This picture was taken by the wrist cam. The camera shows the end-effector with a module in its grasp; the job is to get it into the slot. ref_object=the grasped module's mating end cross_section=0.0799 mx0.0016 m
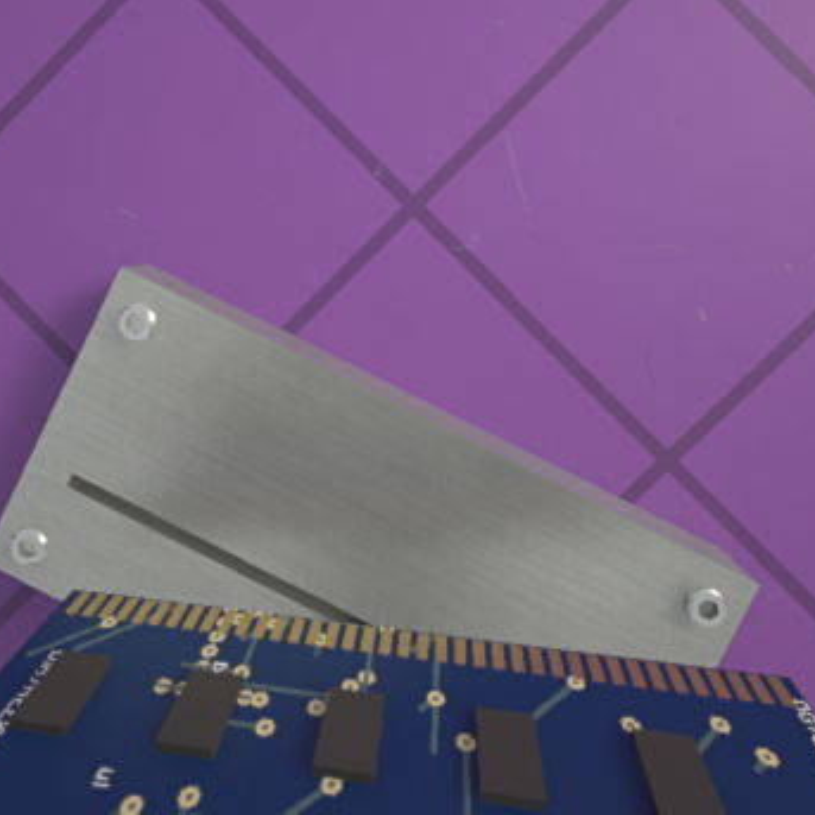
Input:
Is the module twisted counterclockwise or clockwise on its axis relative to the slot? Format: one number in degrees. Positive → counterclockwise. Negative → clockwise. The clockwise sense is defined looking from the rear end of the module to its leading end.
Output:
24

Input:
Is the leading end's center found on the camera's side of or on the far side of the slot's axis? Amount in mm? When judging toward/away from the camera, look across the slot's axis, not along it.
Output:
Camera's side, 6.2 mm

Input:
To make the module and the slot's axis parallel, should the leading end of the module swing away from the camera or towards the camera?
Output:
Away

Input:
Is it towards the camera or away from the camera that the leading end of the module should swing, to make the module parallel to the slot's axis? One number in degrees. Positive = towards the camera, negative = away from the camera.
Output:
-7

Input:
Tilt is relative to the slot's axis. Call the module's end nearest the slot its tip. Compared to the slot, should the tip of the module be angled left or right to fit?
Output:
Left.
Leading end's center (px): [404, 635]
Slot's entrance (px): [334, 613]
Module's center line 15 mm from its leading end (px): [392, 761]
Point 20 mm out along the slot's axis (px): [316, 734]
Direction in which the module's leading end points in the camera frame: [0.13, -0.13, 0.98]
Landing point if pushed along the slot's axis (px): [402, 573]
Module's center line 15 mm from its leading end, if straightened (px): [409, 745]
